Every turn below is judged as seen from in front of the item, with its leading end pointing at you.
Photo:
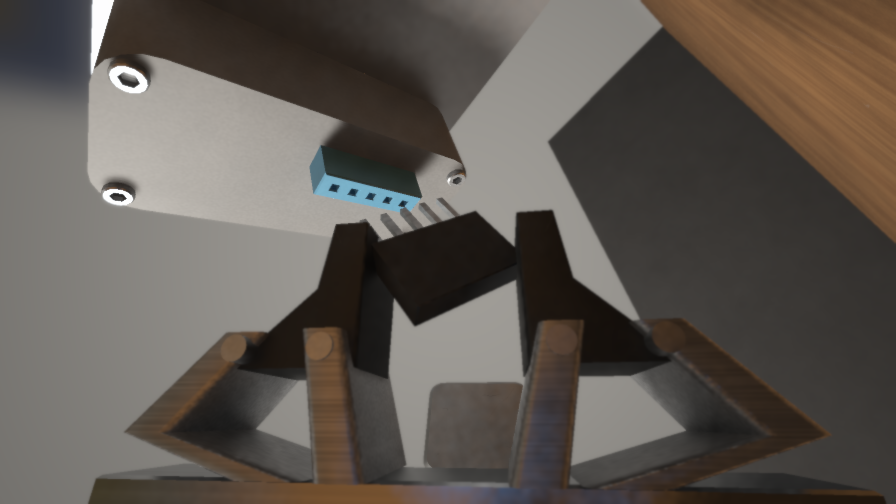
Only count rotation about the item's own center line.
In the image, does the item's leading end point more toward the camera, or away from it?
away

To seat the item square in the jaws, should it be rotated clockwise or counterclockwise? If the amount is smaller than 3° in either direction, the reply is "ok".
clockwise

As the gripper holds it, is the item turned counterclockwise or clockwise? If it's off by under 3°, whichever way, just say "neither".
counterclockwise
